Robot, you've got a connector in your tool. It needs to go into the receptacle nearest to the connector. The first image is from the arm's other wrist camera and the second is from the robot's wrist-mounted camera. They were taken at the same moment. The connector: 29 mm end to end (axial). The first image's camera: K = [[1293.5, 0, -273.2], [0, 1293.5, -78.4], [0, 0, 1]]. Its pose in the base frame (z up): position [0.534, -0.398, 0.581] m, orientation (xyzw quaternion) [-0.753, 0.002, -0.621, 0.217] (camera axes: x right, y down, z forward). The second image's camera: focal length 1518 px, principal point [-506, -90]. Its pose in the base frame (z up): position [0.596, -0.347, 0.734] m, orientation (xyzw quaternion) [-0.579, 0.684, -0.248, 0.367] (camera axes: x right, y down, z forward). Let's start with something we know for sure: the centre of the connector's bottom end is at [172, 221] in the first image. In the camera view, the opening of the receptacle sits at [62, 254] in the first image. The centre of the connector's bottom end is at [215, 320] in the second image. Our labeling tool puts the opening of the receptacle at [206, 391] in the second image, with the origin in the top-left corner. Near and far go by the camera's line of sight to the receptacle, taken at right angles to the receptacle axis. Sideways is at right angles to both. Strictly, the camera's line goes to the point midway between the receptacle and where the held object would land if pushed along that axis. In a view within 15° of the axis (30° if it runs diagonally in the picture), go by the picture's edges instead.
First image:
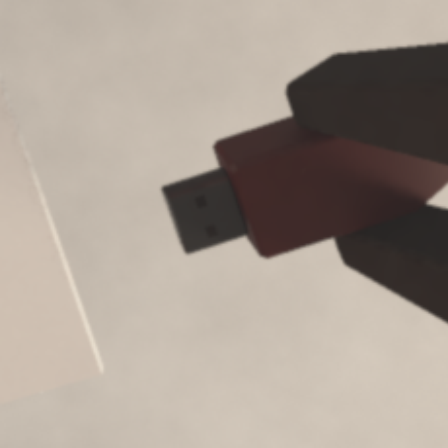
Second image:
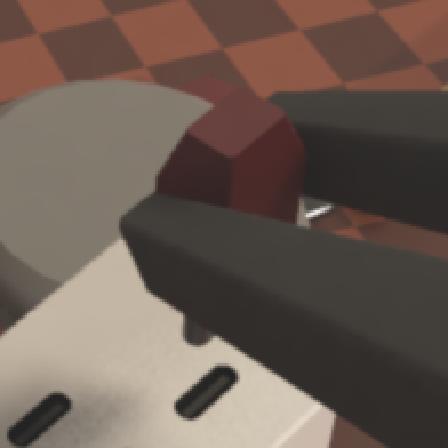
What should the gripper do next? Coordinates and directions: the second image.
It's lined up and straight, so guide it straight in.

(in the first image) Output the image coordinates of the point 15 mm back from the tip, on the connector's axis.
[309, 176]

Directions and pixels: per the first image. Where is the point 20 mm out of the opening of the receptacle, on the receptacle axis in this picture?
[242, 200]

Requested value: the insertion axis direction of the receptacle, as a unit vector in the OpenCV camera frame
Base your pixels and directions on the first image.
[-0.93, 0.33, 0.14]

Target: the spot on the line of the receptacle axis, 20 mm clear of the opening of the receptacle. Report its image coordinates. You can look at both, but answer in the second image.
[221, 272]

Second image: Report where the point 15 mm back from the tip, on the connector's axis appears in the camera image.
[224, 225]

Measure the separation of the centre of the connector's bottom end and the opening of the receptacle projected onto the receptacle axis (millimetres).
12.4

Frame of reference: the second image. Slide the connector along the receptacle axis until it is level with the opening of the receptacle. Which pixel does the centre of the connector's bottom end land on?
[206, 391]

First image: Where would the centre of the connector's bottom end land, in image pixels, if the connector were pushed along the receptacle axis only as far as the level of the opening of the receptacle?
[62, 254]

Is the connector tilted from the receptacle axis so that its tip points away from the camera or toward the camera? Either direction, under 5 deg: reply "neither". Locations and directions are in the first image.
neither
